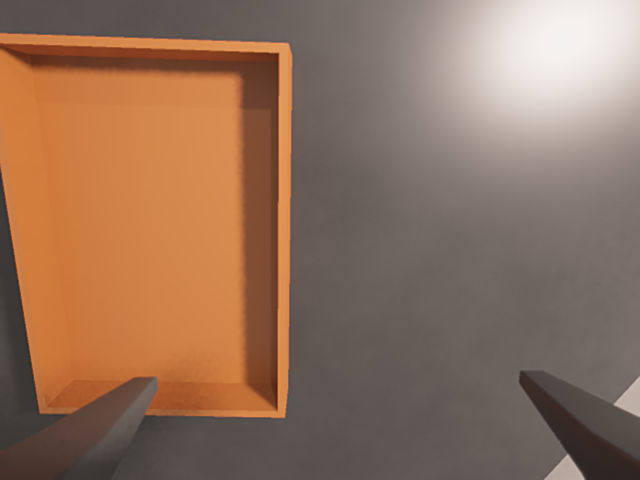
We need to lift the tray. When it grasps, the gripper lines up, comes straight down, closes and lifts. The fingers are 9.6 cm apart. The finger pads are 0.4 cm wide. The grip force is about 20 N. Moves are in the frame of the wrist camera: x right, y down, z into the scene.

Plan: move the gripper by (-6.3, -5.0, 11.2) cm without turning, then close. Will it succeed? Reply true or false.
true

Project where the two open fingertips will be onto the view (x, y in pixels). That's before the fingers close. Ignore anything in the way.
(123, 216) and (302, 213)

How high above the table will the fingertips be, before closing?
1.5 cm

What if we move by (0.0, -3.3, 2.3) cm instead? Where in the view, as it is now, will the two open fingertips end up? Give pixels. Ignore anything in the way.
(185, 255) and (485, 251)

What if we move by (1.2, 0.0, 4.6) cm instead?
(238, 339) and (492, 336)
